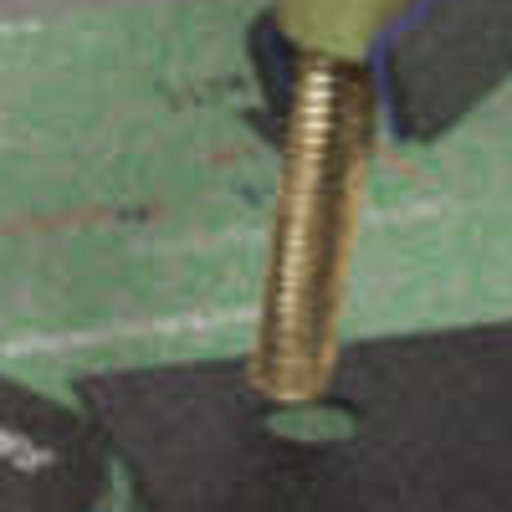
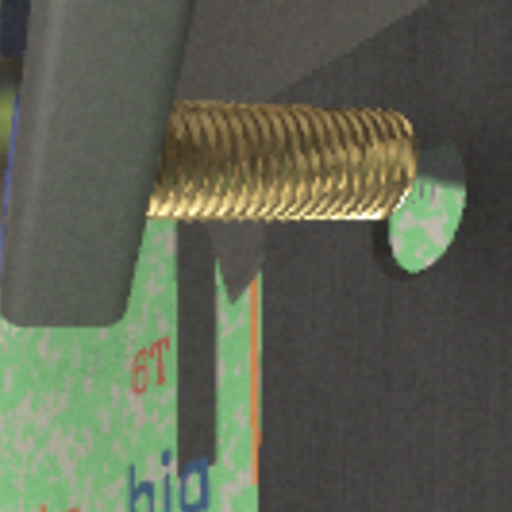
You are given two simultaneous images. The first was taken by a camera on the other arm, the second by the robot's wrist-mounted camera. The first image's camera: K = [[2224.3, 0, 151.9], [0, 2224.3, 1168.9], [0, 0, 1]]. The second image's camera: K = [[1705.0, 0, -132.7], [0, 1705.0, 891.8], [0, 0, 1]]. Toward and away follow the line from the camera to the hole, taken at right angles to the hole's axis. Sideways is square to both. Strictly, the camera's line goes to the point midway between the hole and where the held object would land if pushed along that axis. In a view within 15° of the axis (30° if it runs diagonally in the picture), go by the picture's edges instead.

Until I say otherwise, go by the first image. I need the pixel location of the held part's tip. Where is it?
[287, 380]

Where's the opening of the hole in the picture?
[311, 415]

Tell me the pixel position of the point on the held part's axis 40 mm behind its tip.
[345, 43]

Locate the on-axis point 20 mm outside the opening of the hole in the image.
[320, 246]

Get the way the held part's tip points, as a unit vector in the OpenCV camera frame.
[-0.11, 0.62, 0.78]

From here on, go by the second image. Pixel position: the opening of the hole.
[416, 208]

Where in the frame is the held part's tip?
[383, 165]

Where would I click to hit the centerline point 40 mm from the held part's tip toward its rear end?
[33, 159]

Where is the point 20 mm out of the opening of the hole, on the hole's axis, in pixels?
[242, 176]

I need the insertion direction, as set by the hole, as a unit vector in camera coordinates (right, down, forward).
[0.92, -0.01, 0.39]

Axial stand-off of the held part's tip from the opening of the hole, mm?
2.7 mm

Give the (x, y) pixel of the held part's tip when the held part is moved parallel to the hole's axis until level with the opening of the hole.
[405, 169]

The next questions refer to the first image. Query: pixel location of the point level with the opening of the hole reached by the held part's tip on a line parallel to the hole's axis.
[286, 402]

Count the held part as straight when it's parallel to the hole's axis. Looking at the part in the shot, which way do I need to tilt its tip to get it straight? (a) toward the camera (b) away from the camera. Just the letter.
a

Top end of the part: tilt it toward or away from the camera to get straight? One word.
away

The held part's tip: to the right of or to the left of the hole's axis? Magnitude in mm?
left, 3.0 mm

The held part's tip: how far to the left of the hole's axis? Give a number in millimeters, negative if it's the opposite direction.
3.0

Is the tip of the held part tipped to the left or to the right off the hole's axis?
left

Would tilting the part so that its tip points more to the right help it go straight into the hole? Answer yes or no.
yes

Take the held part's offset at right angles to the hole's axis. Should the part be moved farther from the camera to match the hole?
No

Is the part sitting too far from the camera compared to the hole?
Yes

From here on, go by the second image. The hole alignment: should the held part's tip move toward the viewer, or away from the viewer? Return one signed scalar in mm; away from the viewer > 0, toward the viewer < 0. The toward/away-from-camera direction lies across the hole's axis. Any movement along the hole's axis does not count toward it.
-3.2

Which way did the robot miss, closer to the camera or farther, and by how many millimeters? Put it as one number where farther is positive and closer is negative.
+3.2 mm
